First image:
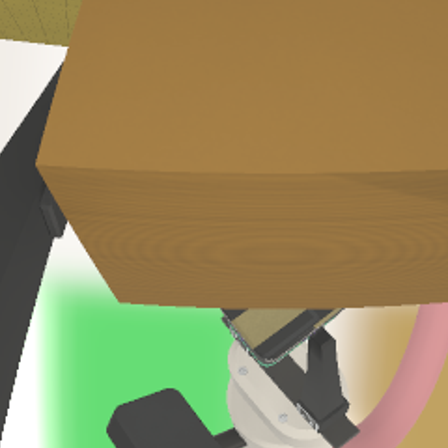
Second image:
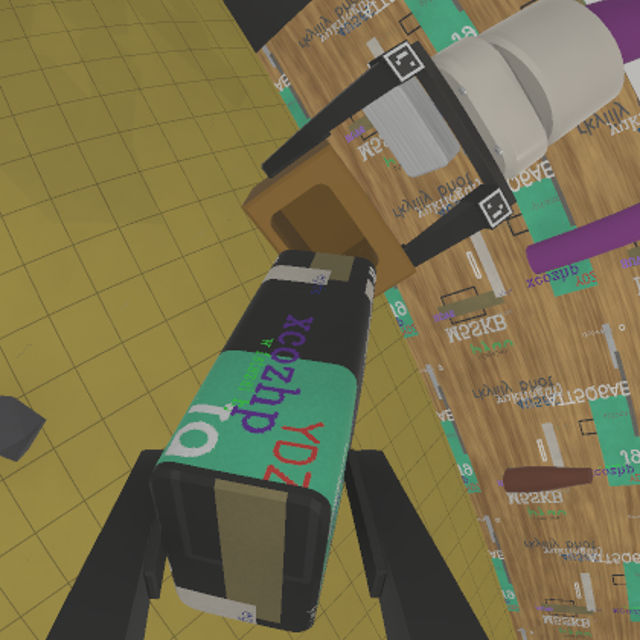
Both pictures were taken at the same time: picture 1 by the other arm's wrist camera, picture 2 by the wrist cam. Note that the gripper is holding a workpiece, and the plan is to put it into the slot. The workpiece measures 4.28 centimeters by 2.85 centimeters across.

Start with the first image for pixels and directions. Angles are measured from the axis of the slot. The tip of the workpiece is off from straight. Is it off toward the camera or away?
toward

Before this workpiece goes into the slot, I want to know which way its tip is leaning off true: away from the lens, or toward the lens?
Toward the lens

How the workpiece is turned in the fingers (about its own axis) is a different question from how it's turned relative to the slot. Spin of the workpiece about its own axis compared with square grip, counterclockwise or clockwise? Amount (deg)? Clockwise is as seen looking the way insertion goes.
Counterclockwise, 1°

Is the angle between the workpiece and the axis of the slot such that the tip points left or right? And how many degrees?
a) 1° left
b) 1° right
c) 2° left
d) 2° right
d

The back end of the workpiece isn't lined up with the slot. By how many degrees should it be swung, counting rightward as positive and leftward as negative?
+2°

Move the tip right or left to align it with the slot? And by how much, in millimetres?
Left, 2.5 mm

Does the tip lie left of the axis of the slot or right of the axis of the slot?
Right

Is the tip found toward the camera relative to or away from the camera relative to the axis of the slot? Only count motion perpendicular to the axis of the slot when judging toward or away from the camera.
Away

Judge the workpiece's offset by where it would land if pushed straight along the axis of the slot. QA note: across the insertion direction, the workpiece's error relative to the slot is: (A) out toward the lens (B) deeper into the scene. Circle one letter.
B

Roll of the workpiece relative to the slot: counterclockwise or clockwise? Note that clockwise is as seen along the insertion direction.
Clockwise

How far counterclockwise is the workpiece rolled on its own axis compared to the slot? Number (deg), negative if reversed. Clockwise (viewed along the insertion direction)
-38
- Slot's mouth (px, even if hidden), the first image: [286, 199]
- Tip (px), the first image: [293, 287]
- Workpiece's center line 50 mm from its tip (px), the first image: [287, 306]
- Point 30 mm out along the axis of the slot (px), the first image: [285, 255]
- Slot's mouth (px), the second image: [325, 241]
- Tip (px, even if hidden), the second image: [323, 318]
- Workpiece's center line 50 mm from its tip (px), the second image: [287, 427]
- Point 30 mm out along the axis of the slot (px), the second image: [328, 262]
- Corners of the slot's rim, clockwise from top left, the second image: [265, 219], [323, 179], [383, 263], [326, 299]
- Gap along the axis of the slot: 68.1 mm
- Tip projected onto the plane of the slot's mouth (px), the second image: [317, 253]
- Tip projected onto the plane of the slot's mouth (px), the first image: [299, 176]

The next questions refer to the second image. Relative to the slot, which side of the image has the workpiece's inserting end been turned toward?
Right

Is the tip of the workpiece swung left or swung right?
It's swung right.
